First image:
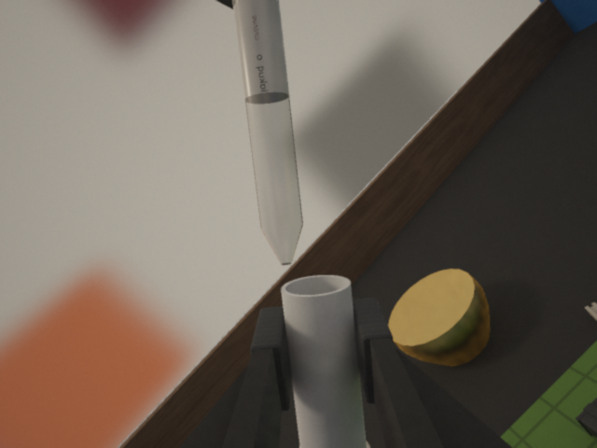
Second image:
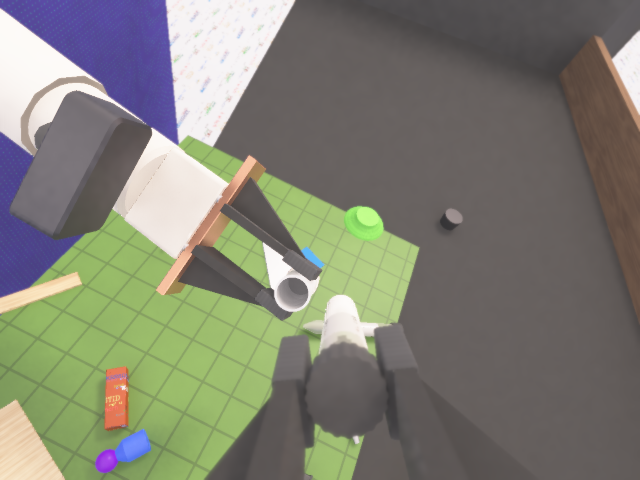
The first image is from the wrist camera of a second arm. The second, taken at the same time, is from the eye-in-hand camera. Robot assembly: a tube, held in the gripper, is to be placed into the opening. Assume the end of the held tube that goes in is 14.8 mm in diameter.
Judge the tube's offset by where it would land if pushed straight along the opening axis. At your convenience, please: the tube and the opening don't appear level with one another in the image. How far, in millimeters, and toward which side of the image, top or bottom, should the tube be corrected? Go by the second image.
Toward the top, 5.8 mm
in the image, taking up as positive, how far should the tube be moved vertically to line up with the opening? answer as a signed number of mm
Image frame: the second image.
+5.8 mm
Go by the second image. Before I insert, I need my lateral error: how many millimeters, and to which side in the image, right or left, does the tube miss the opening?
25.4 mm, right
